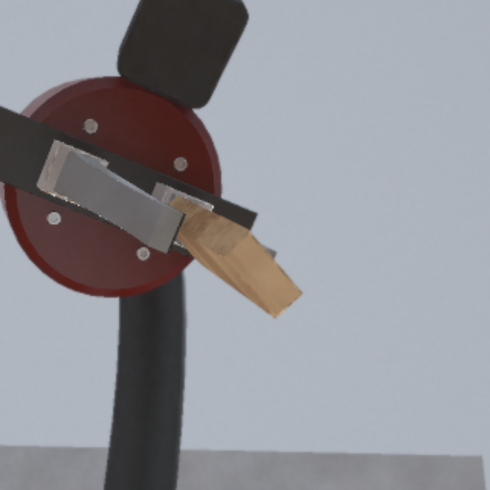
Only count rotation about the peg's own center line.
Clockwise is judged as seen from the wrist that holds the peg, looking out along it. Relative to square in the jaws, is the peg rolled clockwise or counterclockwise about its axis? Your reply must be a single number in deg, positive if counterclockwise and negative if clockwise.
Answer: 25.3
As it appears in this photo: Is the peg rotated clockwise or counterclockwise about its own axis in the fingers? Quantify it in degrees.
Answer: Clockwise, 25.3°
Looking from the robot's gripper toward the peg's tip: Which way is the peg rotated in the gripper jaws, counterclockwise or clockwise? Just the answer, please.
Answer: Counterclockwise
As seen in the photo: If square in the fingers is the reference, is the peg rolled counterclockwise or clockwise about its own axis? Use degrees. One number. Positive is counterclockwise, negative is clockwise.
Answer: -25.3
